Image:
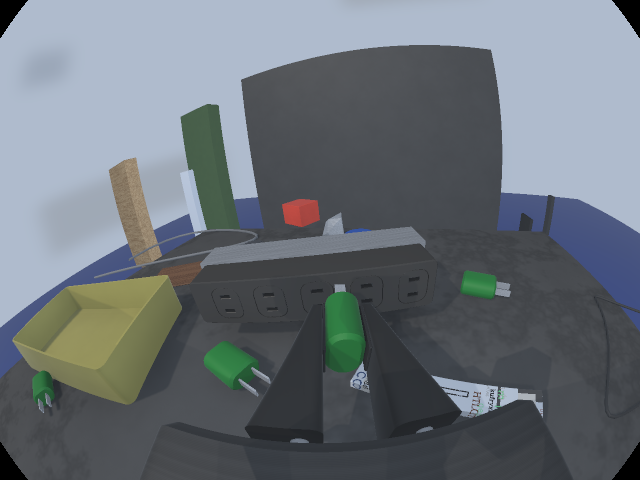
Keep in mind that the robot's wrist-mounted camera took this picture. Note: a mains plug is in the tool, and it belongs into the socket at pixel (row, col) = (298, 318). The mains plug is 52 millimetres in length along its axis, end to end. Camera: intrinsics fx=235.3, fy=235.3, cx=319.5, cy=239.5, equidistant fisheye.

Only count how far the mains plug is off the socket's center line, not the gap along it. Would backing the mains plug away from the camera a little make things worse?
No
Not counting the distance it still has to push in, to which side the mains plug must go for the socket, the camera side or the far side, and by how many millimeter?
To the far side, 9 mm.
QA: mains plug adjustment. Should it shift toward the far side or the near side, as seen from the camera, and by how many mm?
Far side, 9 mm
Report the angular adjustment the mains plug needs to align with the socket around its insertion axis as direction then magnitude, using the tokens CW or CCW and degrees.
CCW 7
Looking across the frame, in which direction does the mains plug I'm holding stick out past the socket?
To the right.
